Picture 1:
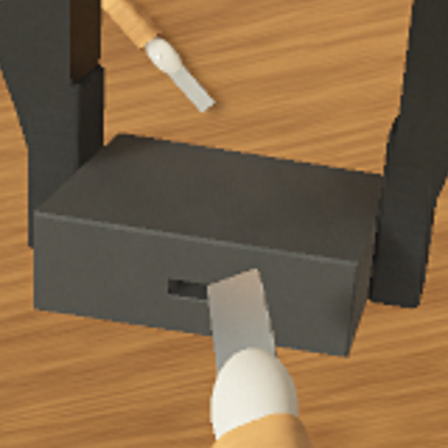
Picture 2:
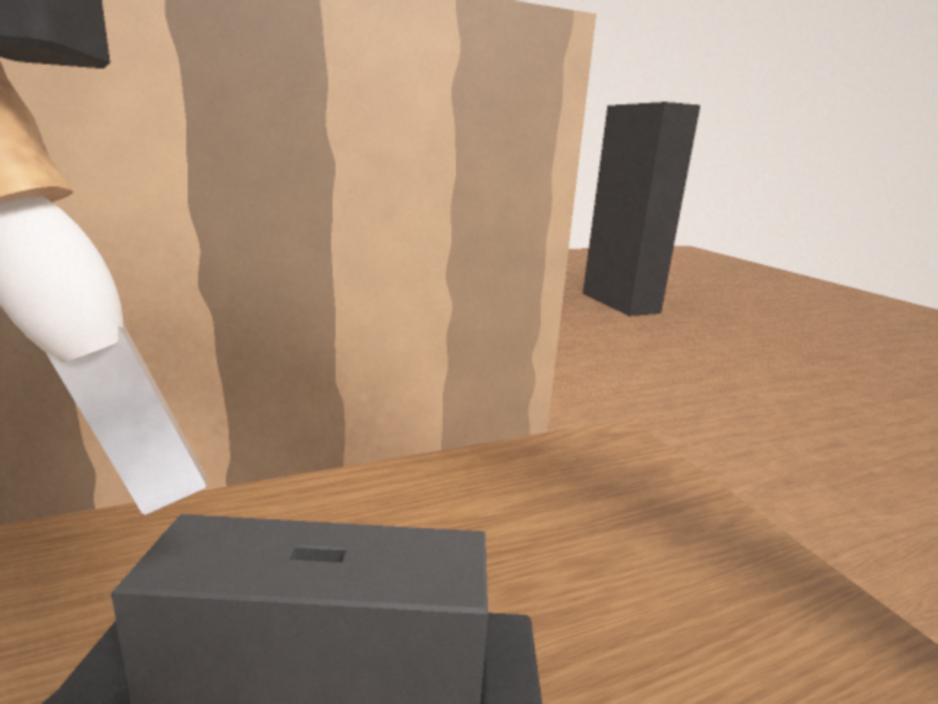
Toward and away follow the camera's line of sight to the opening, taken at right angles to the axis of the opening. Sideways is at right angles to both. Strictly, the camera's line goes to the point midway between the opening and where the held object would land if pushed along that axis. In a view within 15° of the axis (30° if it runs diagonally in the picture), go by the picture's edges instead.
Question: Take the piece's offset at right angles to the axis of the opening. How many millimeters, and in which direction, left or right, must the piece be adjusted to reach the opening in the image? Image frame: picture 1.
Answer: 3.7 mm, left
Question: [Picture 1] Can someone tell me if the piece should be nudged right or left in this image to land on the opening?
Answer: It should be nudged left.
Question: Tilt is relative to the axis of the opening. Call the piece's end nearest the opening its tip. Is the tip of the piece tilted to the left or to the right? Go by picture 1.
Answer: The tip is tilted to the left.
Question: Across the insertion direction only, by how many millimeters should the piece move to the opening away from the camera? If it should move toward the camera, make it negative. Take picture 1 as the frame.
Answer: +16.2 mm
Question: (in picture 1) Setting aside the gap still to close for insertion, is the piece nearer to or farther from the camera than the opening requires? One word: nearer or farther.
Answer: nearer
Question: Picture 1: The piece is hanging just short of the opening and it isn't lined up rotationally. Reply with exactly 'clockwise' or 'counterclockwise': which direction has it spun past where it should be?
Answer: counterclockwise
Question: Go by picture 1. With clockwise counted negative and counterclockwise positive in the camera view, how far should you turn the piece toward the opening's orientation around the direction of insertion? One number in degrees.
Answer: -21°
